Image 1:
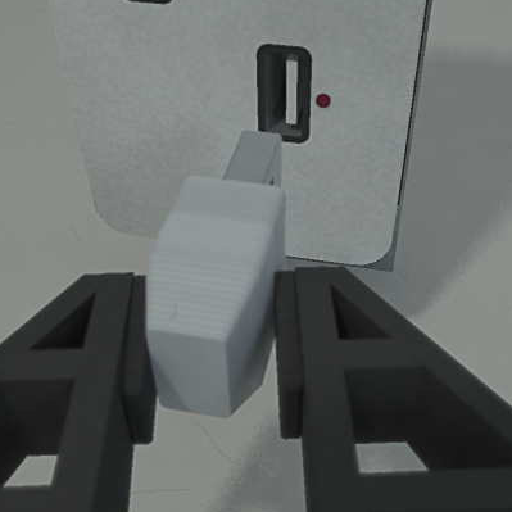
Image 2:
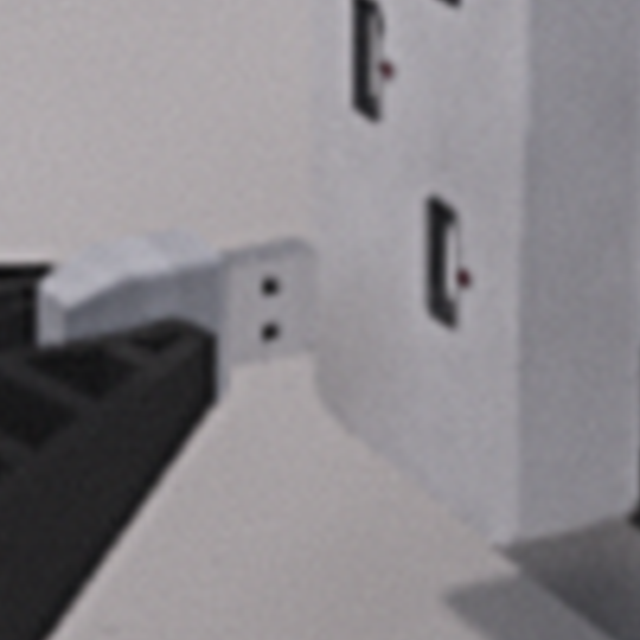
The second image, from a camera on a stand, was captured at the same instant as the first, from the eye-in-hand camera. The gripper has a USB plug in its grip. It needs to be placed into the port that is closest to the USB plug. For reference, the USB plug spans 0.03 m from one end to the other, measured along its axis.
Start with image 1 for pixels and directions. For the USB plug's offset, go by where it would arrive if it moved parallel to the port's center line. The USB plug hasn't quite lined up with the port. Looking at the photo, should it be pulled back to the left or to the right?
It should be pulled back to the left.
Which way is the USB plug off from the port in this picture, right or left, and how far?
Right, 0.7 mm
